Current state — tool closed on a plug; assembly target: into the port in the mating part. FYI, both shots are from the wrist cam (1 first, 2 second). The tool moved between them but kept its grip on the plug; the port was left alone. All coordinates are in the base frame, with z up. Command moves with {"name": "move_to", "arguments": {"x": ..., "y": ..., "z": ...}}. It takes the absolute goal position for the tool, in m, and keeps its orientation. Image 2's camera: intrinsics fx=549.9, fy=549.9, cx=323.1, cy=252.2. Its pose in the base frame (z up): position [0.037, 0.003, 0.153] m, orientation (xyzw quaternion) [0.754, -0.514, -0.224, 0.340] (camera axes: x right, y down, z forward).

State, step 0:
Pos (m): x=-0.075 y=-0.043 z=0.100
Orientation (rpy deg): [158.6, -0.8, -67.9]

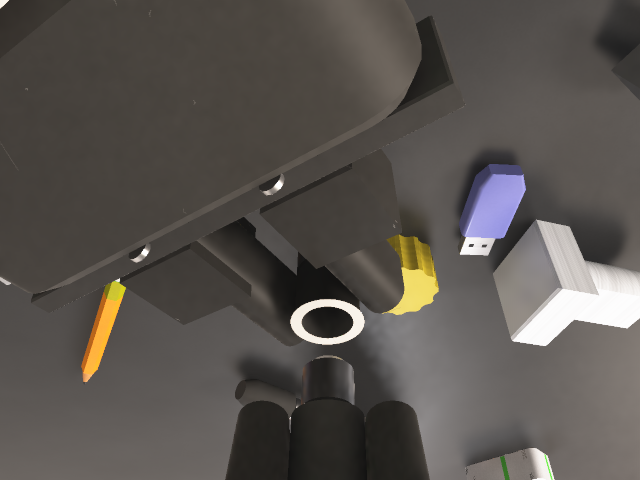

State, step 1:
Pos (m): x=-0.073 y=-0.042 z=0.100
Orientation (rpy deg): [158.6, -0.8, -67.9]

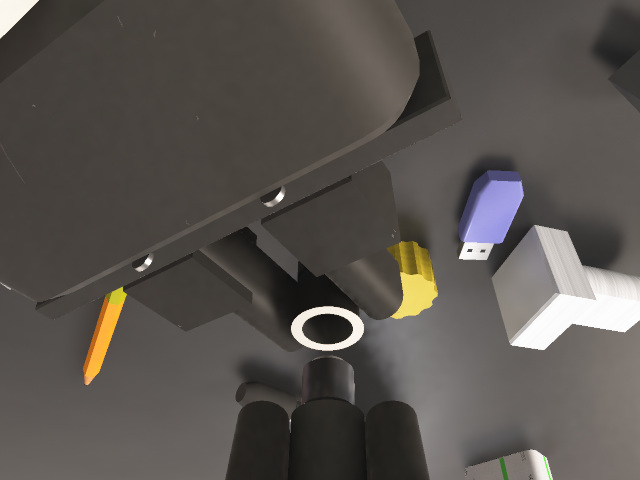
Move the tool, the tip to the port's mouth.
{"name": "move_to", "arguments": {"x": -0.072, "y": -0.041, "z": 0.090}}

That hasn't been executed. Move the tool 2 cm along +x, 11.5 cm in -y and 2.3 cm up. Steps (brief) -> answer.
Now at x=-0.073 y=-0.042 z=0.100
Move by x=0.020 y=-0.115 z=0.023
x: -0.073 + 0.020 = -0.053
y: -0.042 - 0.115 = -0.157
z: 0.100 + 0.023 = 0.123
Final answer: {"name": "move_to", "arguments": {"x": -0.053, "y": -0.157, "z": 0.123}}

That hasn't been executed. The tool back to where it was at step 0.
{"name": "move_to", "arguments": {"x": -0.075, "y": -0.043, "z": 0.100}}
